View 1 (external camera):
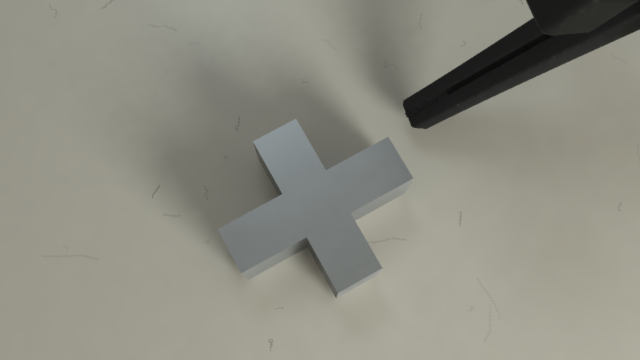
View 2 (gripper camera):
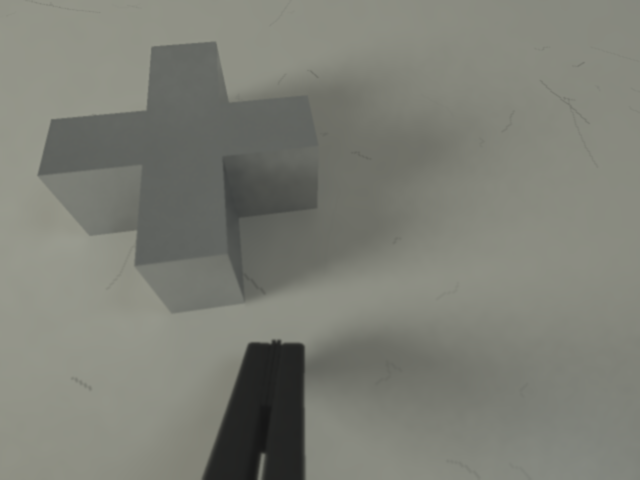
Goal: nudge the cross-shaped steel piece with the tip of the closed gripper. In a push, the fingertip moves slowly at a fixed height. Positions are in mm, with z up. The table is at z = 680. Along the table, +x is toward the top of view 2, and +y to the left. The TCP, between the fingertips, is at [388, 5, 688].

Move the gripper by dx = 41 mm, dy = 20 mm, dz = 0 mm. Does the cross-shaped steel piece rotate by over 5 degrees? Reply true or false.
false

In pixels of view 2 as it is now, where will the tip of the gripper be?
[224, 234]

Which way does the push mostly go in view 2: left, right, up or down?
up
